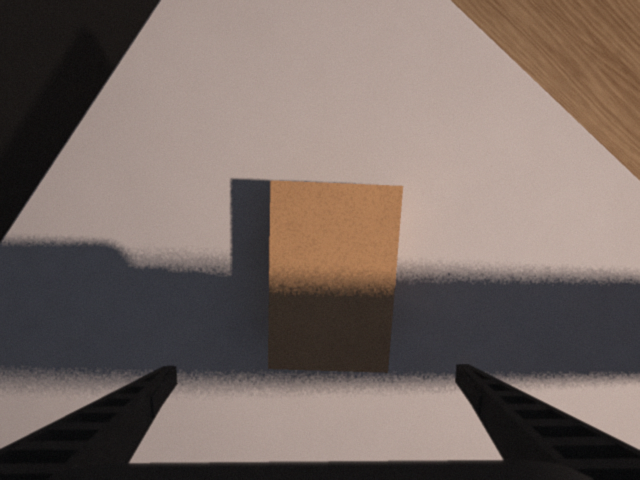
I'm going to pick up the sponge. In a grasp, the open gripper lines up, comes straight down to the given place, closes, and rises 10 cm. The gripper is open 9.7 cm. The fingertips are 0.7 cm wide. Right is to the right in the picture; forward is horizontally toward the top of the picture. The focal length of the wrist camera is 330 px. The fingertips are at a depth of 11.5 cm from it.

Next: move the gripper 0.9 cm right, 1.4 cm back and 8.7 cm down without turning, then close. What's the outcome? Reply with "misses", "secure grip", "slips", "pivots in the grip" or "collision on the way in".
secure grip

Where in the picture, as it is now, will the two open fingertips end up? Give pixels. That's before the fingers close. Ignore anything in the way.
[253, 314] and [410, 313]
